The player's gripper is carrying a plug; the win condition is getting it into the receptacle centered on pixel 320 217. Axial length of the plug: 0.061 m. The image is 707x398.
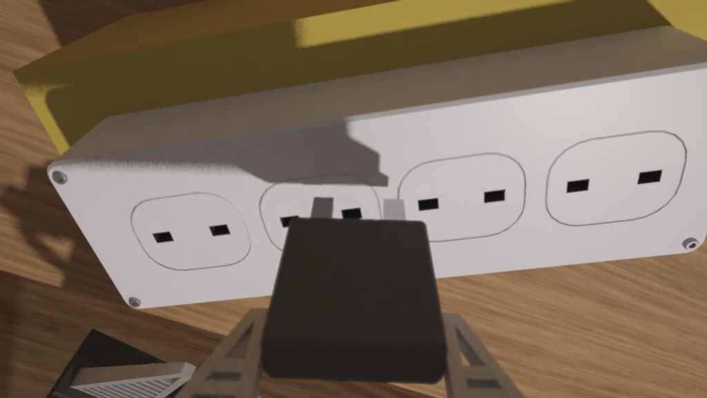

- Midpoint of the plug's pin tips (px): [358, 202]
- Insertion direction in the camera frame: [0.04, -0.55, 0.83]
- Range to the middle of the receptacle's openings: 16.1 cm
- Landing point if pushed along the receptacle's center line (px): [359, 187]
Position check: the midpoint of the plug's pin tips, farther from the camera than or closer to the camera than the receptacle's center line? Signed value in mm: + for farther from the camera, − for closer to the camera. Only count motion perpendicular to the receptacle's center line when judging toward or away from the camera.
-14
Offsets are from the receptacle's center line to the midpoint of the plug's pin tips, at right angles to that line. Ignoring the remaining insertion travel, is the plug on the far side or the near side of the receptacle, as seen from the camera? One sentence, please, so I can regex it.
It is on the near side.
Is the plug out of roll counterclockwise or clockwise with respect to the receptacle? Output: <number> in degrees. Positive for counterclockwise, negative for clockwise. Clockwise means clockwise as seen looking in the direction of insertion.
-11
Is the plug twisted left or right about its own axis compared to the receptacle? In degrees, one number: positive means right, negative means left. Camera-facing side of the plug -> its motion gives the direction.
11
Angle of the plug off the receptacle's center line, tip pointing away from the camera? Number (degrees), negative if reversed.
0
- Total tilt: 0°
